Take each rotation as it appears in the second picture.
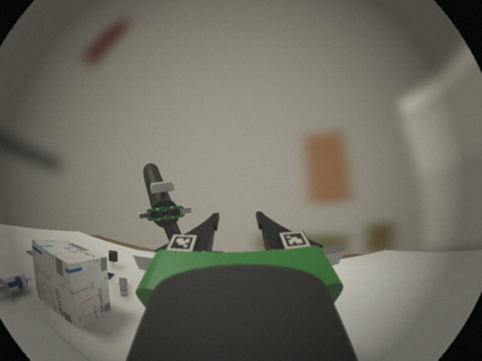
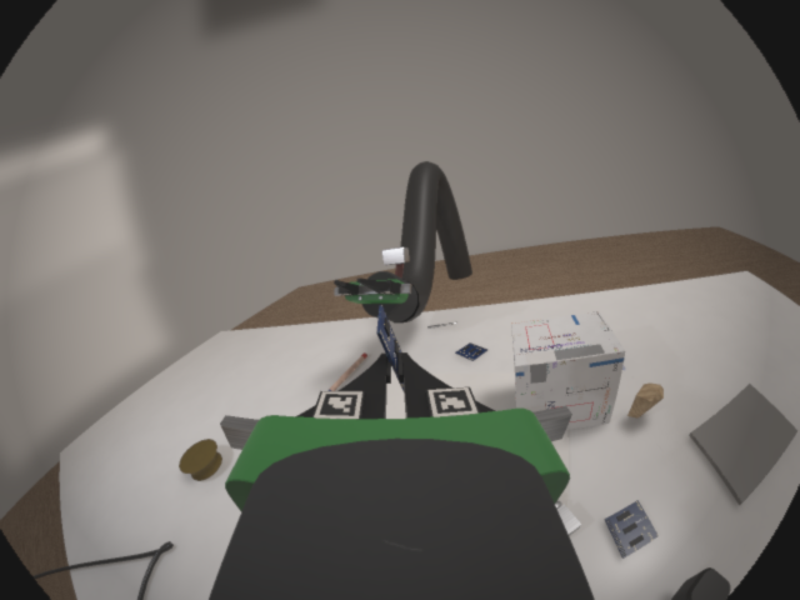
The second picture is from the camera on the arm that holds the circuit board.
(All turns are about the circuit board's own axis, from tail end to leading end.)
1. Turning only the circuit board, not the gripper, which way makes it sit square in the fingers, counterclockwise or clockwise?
Clockwise

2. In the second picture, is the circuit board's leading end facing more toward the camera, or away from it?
Away

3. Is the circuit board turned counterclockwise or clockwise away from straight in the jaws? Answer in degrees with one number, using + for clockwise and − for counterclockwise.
-20

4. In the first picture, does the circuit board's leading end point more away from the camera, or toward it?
Toward
